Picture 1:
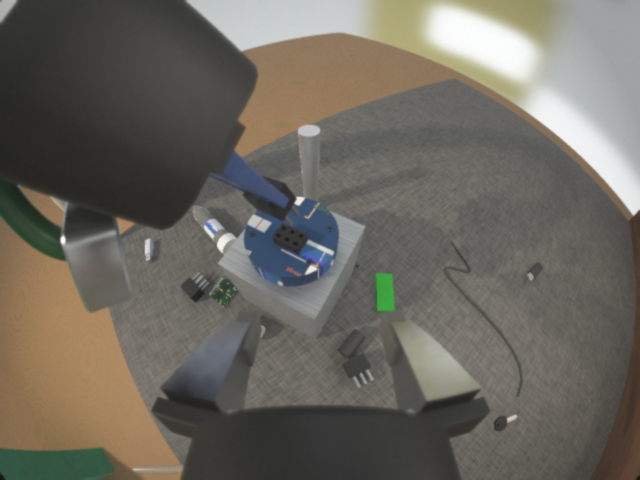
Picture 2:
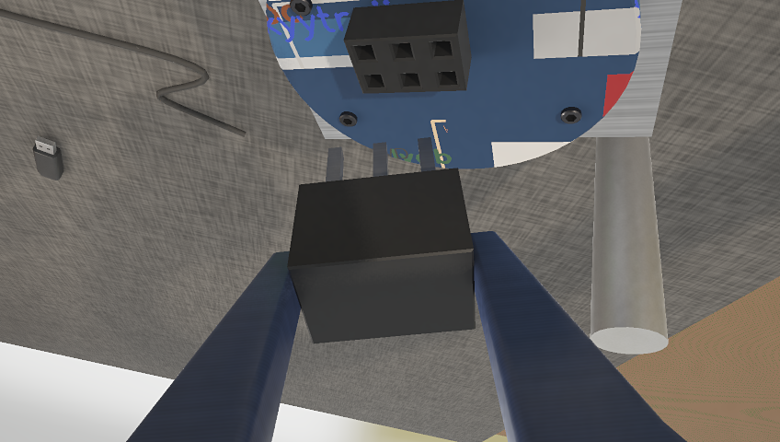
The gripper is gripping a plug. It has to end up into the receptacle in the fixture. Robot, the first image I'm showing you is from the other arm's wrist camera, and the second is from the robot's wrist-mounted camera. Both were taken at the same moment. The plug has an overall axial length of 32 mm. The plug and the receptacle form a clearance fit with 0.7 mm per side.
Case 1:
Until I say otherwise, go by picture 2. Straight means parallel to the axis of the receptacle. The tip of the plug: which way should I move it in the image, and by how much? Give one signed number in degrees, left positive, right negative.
-9°
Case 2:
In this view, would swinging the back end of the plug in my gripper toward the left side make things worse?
No
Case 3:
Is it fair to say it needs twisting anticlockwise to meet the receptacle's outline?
Yes
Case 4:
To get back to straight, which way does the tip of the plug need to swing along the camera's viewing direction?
Toward the camera
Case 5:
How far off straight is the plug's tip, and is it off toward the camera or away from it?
19°, away from the camera
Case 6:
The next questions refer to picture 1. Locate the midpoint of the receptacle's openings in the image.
(289, 235)
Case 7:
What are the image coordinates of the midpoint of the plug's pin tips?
(286, 215)
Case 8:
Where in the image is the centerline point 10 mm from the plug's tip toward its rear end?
(279, 207)
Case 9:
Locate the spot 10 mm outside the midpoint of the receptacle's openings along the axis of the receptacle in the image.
(288, 227)
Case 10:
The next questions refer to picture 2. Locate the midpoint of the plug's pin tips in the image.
(382, 166)
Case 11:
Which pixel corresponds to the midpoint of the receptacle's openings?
(406, 67)
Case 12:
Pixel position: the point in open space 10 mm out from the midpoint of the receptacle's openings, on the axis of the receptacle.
(397, 103)
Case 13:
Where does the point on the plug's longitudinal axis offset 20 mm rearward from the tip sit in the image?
(385, 241)
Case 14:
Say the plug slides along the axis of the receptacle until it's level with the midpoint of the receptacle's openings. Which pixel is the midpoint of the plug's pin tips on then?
(405, 67)
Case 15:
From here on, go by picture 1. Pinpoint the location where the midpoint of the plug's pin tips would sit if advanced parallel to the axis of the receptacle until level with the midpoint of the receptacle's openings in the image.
(289, 235)
